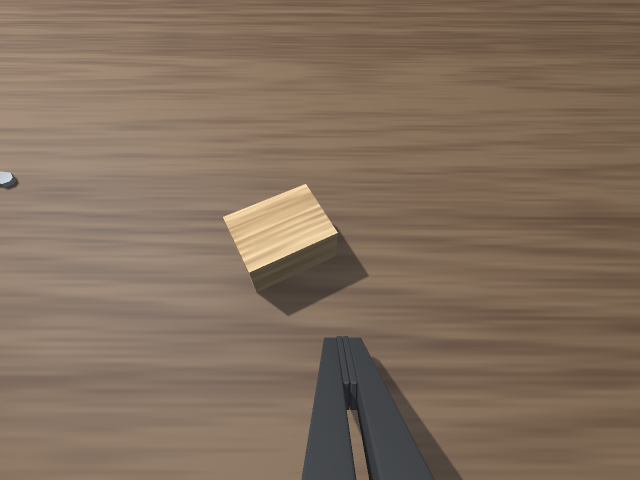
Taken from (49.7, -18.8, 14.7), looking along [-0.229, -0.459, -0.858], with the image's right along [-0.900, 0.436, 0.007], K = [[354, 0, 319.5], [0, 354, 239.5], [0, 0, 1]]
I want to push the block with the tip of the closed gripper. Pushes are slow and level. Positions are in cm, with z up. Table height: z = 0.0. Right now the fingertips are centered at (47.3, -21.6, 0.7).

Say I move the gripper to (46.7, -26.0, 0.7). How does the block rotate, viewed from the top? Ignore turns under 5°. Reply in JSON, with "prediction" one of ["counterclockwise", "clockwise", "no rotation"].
{"prediction": "counterclockwise"}

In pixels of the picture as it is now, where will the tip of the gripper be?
(307, 250)

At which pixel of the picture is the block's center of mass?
(281, 237)
